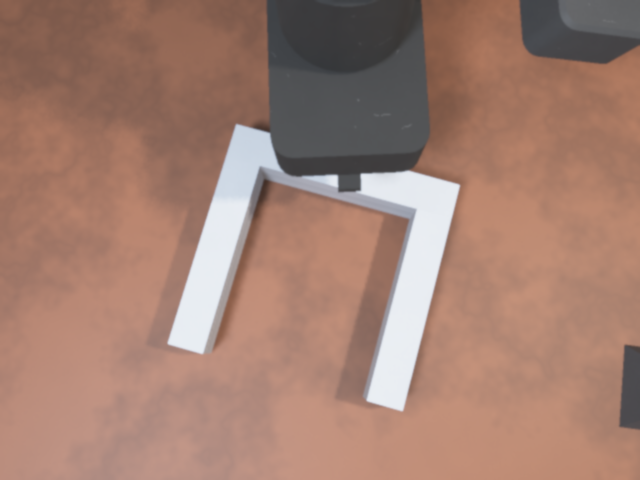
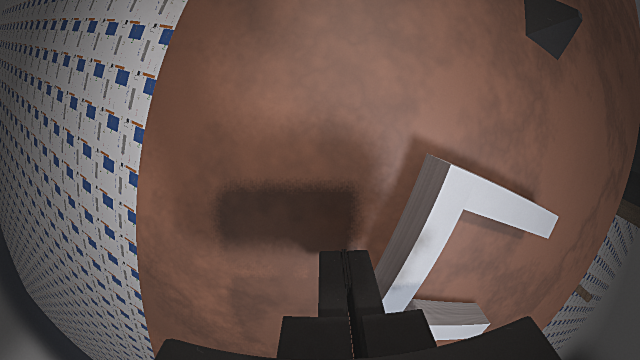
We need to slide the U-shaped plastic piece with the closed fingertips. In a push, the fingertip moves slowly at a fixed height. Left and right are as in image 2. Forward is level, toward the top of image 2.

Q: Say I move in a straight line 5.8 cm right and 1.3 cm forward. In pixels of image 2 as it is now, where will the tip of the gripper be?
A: (450, 238)

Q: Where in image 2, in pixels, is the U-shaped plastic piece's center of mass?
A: (451, 267)

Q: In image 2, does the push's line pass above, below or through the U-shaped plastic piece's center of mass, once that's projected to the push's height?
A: Above it

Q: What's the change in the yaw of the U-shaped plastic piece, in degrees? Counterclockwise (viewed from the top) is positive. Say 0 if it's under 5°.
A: -16
